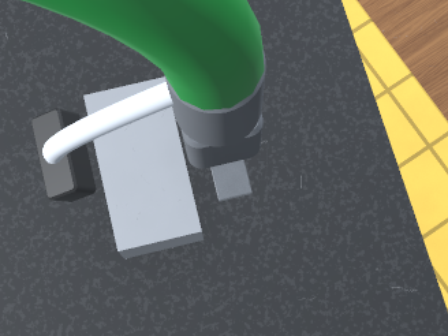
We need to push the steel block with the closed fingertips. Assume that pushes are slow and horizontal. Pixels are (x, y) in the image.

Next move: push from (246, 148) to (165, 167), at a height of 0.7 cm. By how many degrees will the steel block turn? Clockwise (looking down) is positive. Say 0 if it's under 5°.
0
